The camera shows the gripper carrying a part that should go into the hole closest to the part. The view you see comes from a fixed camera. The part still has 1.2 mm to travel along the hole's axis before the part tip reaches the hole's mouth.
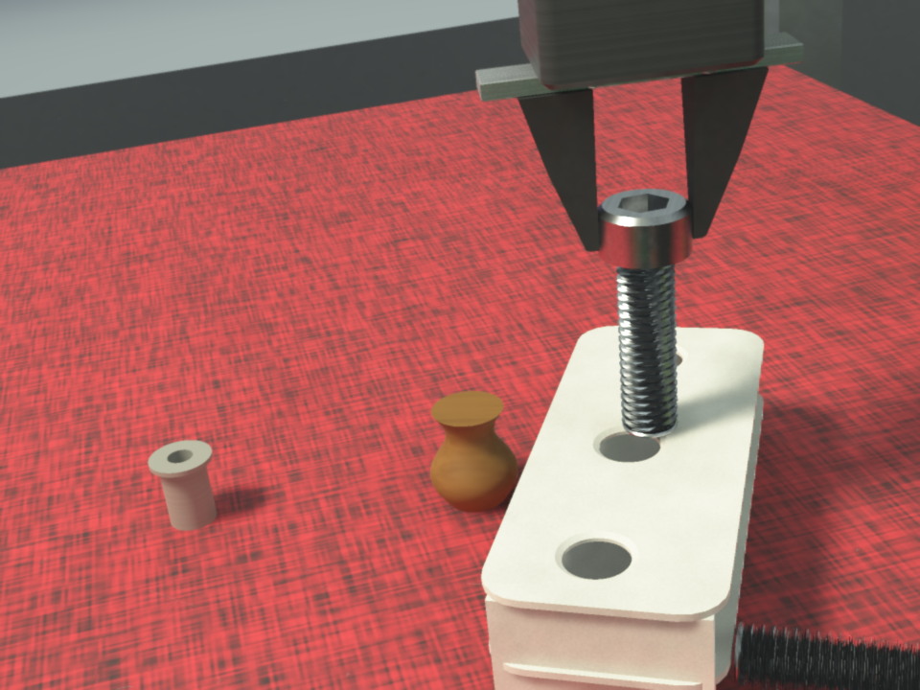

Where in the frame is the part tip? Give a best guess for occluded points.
(649, 425)
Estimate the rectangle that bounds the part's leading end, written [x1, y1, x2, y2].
[624, 412, 675, 438]
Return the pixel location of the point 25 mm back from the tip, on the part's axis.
(648, 362)
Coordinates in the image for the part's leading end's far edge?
(649, 412)
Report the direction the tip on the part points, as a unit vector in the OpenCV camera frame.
[0.09, 0.89, 0.44]
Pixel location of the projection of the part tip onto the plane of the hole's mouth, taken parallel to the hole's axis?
(650, 428)
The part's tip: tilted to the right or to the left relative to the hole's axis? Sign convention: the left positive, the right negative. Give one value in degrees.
1
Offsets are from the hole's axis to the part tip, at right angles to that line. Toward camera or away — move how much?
9.9 mm toward the camera.
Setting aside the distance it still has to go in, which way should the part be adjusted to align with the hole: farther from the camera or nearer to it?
Nearer
